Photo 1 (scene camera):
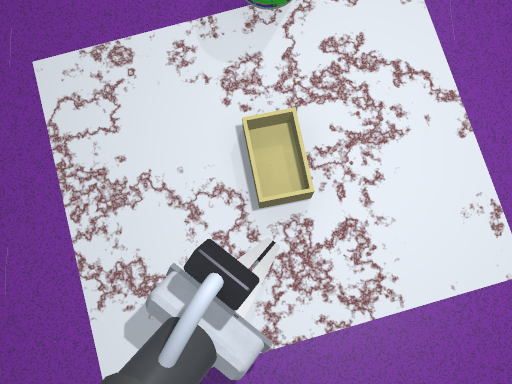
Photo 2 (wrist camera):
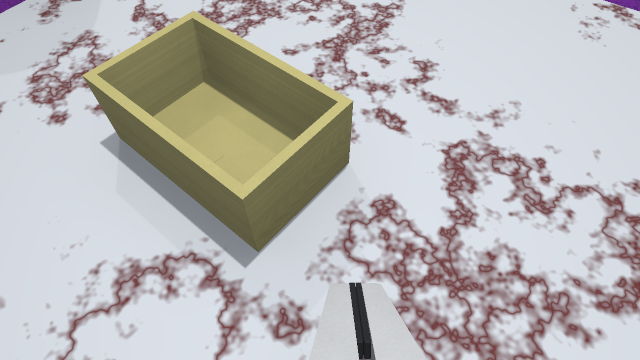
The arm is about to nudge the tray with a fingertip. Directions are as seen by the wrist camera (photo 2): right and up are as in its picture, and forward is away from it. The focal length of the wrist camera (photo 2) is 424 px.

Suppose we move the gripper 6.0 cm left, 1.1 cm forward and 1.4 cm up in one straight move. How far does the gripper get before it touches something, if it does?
All the way
